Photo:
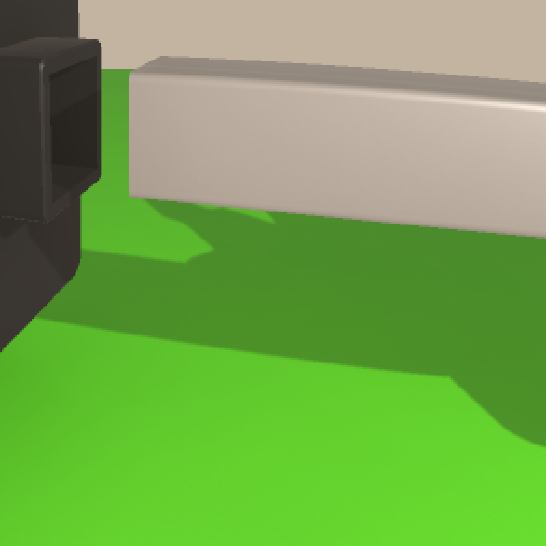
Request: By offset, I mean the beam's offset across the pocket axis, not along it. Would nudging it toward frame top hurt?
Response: Yes
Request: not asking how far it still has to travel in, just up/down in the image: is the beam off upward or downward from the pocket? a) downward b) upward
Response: b
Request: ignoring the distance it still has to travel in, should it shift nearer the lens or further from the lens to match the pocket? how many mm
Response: further from the lens, 1.8 mm
